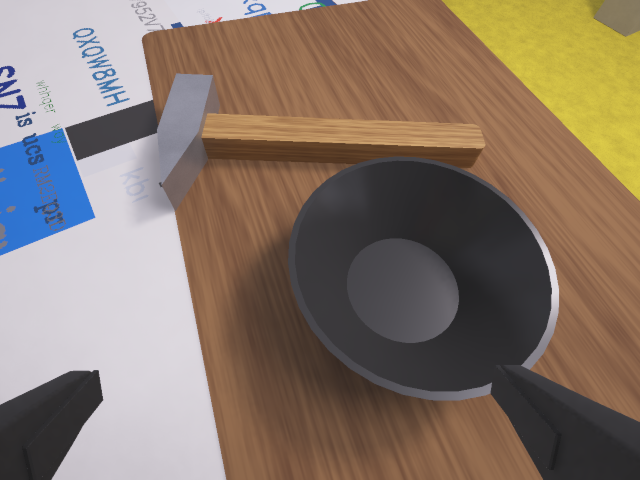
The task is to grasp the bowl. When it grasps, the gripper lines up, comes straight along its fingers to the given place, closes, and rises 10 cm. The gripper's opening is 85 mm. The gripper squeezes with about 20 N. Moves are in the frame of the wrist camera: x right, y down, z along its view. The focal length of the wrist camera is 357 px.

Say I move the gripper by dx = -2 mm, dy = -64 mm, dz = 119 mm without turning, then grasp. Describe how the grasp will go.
The fingers miss it, and close on air.

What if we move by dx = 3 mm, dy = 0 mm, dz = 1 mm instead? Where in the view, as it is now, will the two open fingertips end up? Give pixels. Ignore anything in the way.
[120, 382] and [504, 376]

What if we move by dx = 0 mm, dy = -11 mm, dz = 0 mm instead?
[101, 331] and [491, 328]

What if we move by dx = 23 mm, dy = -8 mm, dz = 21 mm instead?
[232, 324] and [534, 322]

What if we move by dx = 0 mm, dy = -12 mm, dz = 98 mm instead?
[225, 277] and [397, 277]

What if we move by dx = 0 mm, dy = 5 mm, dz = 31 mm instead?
[165, 359] and [443, 356]

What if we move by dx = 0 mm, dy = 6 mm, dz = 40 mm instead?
[177, 353] and [434, 350]
